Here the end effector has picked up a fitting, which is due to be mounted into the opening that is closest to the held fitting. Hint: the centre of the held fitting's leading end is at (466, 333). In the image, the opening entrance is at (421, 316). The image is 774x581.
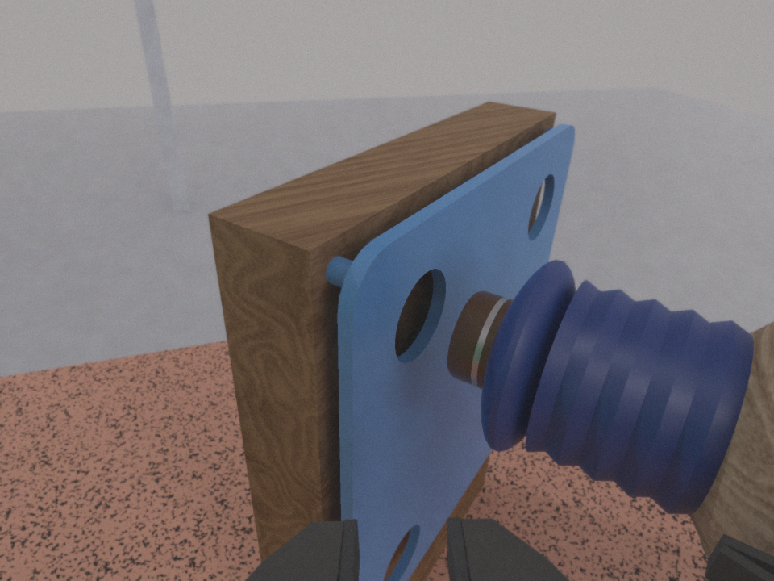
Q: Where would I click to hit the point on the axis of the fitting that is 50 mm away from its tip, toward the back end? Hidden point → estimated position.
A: (751, 434)

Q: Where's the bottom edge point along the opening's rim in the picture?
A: (403, 363)

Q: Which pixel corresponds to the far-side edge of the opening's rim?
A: (438, 323)

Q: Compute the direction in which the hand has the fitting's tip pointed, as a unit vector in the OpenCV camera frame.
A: [-0.85, -0.29, 0.44]

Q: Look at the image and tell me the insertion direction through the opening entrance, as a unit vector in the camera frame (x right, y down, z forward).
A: [-0.83, -0.31, 0.45]

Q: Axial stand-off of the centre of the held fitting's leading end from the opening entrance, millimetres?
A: 10.5 mm

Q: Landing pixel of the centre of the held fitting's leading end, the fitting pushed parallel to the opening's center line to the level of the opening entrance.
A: (422, 315)

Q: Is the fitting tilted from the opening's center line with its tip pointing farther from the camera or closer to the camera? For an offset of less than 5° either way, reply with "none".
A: none

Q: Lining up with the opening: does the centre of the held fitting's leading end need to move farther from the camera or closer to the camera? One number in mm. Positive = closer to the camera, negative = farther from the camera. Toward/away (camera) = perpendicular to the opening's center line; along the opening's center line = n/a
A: -0.1

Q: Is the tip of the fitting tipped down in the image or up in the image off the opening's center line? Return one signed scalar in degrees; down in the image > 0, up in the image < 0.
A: 1.5

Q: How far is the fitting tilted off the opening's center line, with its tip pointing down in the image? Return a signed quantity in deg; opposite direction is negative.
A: 1.5

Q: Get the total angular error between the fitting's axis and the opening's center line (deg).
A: 1.8°
